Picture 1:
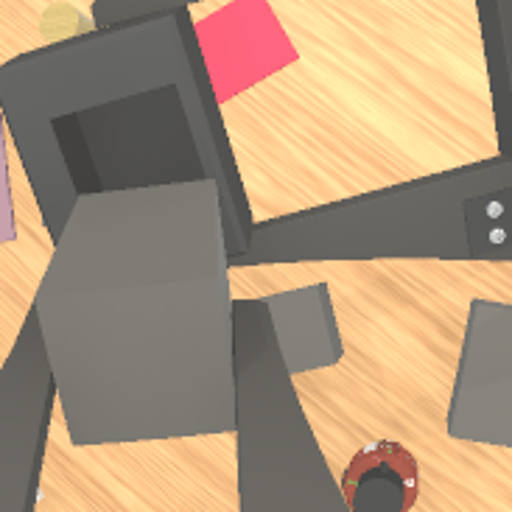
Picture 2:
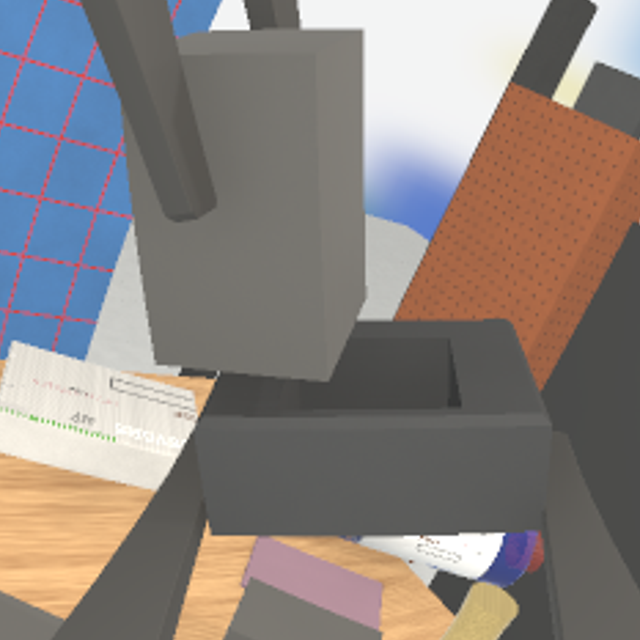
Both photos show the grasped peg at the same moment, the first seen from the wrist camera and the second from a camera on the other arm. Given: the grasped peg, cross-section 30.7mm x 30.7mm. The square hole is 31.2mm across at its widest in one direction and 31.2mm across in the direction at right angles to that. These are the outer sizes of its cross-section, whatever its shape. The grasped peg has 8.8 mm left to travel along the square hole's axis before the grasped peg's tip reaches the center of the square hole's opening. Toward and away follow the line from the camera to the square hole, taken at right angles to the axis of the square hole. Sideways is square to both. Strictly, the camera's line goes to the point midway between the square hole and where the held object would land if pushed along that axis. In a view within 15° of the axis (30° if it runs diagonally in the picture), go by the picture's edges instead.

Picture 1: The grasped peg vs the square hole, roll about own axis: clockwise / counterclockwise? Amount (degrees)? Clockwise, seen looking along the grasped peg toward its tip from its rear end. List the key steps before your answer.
Across its tip, its midline runs from [91, 257] to [223, 242]
Matched to the square hole, that would run from [94, 267] to [221, 231]
So it's rolled about 10° clockwise
Final answer: clockwise, 10°
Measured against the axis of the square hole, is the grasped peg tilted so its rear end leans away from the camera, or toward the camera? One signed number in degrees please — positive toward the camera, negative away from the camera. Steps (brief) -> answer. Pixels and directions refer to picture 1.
Tip at [157, 250]
50 mm back along its center line: [141, 364]
If it were straight, that would be at [111, 371]
The difference has a component of 18.0 px toward the camera
At about 4.68 px/mm, that's 18.0 / 4.68 = 3.8 mm
Its rear end leans asin(3.8 / 50) = 4° that way, so its tip points away from the camera
Final answer: 4
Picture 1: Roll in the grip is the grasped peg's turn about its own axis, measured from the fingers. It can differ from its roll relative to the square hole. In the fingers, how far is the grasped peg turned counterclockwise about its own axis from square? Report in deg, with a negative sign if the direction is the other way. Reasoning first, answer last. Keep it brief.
Across its tip, its midline runs from [91, 257] to [223, 242]
Square in the fingers, that would run from [90, 248] to [224, 250]
So it's rolled about 8° counterclockwise
Final answer: 8
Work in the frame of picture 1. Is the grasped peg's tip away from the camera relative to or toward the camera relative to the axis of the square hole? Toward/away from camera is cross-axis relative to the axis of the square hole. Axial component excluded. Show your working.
Picture 1: tip at [157, 250], square hole at [132, 164]
Picture 2: tip at [266, 329], square hole at [371, 370]
Let g be the gap along the axis, d the offset away from picture 1's camera, and s the offset to the right in picture 1
s ≈ 13.5 mm
In picture 1 it looks 14.1 mm out along the axis: 0.38 g + 0.92 d - 0.09 s = 14.1
In picture 2 it looks 7.7 mm out along the axis: 0.91 g + 0.29 d - 0.3 s = 7.7
Solving: g = 8.8 mm, d = 13.0 mm
Final answer: away
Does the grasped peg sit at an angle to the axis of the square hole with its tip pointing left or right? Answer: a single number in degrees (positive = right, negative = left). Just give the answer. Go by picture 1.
-5
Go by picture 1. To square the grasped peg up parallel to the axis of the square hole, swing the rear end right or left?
left
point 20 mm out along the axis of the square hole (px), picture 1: [114, 195]
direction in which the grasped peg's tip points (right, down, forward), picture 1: [-0.04, -0.28, 0.96]
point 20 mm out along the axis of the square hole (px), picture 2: [368, 266]
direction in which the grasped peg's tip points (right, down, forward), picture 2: [-0.03, 0.90, 0.44]
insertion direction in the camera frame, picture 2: [-0.02, 0.94, 0.34]
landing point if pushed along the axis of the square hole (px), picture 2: [270, 373]
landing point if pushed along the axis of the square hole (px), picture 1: [163, 234]
